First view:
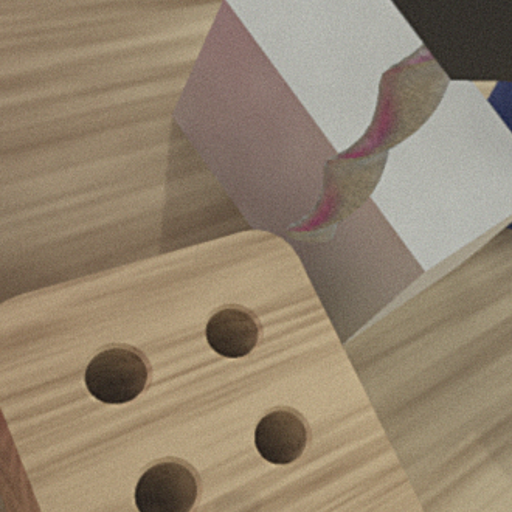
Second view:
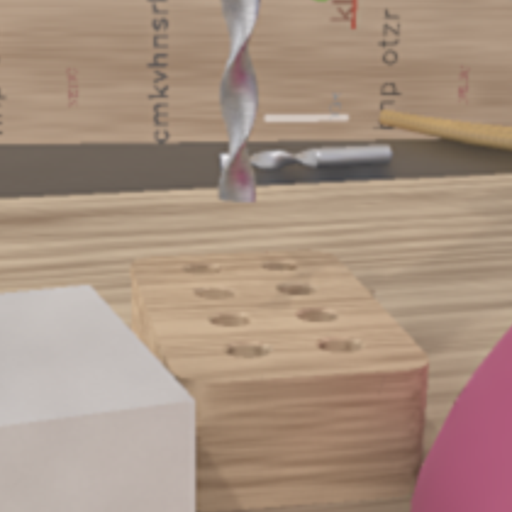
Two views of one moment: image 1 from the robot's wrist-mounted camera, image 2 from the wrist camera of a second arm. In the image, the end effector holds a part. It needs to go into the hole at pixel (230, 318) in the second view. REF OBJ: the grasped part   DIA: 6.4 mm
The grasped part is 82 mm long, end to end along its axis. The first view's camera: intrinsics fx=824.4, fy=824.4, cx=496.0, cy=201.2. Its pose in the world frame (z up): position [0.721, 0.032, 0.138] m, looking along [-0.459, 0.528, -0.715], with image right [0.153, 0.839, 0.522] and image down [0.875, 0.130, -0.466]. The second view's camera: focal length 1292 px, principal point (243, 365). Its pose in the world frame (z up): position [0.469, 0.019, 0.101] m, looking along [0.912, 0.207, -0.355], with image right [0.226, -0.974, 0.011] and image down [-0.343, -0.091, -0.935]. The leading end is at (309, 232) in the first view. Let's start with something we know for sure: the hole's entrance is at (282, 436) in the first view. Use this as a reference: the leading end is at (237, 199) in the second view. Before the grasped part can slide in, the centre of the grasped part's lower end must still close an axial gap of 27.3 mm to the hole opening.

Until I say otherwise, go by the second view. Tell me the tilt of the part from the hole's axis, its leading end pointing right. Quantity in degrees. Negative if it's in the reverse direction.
0
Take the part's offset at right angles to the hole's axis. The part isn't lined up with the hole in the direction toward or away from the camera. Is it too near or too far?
Too near
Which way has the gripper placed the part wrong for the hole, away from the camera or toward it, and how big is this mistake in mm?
Toward the camera, 18.9 mm.
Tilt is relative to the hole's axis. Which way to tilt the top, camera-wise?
Away from the camera.
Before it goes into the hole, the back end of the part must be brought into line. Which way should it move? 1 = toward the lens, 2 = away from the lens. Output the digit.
2
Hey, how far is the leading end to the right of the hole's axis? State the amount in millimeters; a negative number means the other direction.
0.9
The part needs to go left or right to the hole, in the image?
Left
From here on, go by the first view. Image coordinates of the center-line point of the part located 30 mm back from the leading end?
(412, 86)
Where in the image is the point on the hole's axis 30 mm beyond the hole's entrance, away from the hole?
(369, 368)
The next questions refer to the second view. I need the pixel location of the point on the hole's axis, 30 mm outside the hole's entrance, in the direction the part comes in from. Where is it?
(232, 159)
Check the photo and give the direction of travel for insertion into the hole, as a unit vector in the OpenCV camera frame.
[-0.01, 0.93, 0.35]
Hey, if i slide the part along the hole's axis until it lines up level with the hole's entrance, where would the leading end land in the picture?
(235, 353)
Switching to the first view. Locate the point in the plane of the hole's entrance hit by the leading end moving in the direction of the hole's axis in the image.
(243, 313)
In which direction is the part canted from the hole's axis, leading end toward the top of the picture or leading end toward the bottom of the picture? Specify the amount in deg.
down, 2 deg
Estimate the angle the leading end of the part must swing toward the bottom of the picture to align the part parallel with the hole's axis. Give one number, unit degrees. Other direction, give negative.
-2
